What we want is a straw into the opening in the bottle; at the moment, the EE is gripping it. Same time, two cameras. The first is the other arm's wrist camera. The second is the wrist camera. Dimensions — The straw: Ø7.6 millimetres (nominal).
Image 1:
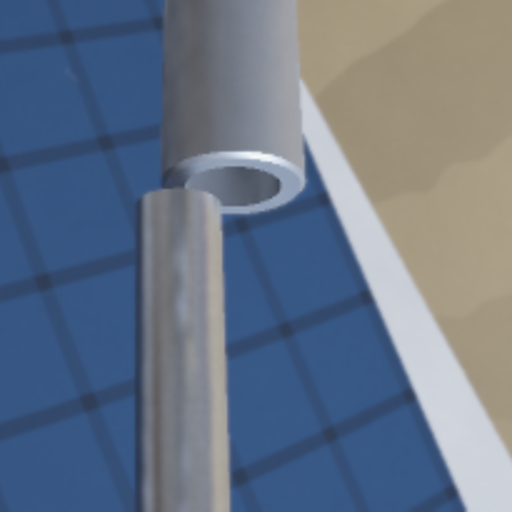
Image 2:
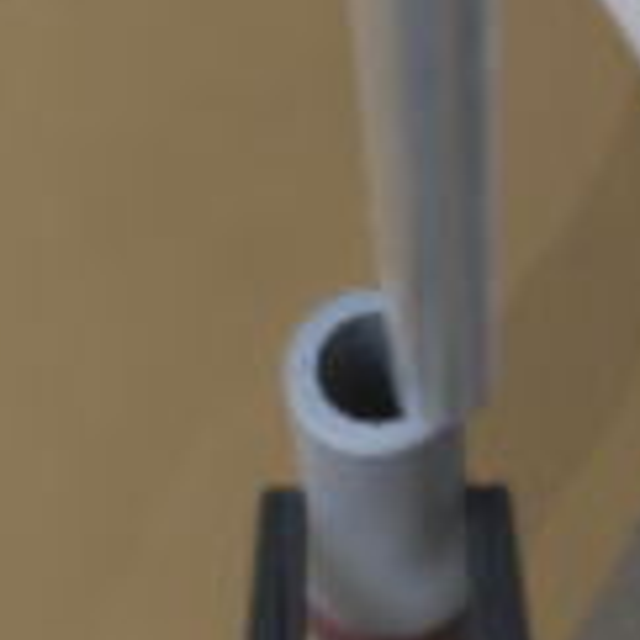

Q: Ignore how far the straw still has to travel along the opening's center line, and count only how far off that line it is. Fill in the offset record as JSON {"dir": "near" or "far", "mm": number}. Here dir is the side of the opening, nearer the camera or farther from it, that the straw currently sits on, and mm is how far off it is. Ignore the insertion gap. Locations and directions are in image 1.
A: {"dir": "near", "mm": 1.8}

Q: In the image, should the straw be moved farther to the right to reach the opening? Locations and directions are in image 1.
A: Yes

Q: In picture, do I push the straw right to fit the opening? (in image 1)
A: Yes
